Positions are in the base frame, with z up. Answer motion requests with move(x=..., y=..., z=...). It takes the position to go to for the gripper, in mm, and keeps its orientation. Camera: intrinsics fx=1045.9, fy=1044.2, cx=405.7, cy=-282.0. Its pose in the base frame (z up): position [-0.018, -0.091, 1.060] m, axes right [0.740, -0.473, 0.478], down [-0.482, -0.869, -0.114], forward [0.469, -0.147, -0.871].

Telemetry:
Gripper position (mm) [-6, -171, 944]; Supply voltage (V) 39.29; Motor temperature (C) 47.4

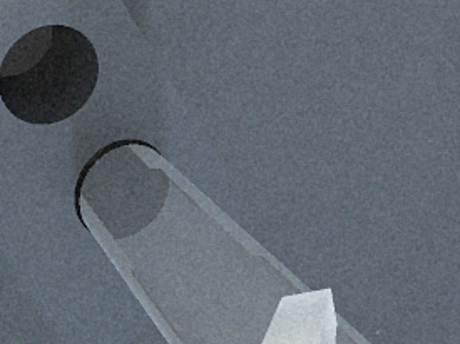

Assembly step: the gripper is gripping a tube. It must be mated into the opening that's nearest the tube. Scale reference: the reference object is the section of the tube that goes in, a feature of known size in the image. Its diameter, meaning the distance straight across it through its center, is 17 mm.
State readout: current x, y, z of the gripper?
[-6, -171, 944]
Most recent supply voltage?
39.29 V
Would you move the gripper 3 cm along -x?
move(x=-36, y=-171, z=944)
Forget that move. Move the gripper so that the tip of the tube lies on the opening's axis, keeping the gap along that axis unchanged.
move(x=-6, y=-171, z=944)
